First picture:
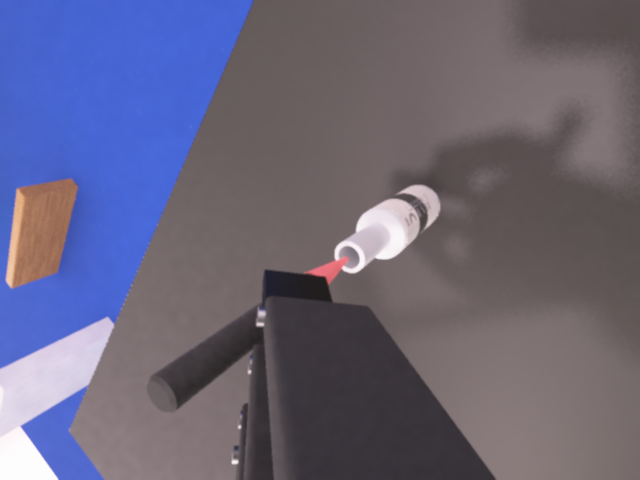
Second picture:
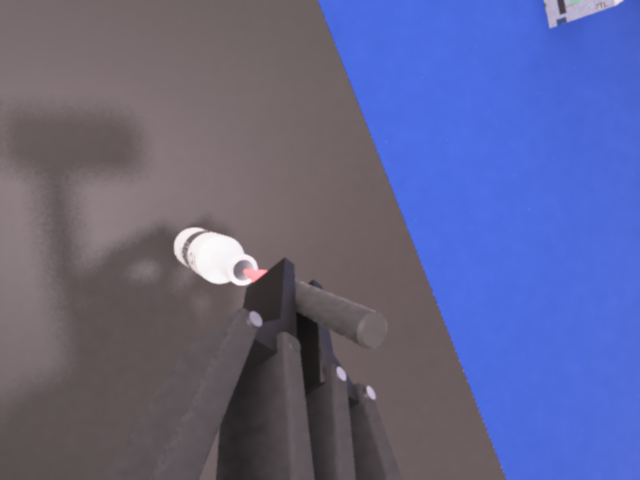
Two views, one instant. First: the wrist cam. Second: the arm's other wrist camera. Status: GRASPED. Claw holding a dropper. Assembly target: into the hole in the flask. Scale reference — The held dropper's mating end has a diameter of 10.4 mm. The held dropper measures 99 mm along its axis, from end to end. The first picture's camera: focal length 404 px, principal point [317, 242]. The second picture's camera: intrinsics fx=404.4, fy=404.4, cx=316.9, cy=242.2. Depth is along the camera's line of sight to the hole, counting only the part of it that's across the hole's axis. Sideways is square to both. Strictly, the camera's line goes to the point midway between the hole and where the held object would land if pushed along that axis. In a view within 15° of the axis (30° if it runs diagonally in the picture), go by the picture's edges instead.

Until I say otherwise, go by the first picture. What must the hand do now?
It's lined up and straight, so slide it straight in.
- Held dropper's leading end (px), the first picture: [346, 258]
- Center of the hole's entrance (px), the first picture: [349, 257]
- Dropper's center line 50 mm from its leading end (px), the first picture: [278, 308]
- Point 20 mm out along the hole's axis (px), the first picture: [326, 274]
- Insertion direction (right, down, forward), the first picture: [0.52, -0.31, 0.80]
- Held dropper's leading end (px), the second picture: [245, 271]
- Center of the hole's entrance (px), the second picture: [243, 270]
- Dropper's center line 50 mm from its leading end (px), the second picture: [292, 293]
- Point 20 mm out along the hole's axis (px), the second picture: [259, 277]
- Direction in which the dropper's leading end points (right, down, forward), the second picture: [-0.51, -0.11, 0.85]
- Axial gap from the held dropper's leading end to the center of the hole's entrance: 2 mm
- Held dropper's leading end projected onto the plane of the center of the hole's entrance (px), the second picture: [243, 270]
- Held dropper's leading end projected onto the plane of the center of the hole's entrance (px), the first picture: [348, 257]
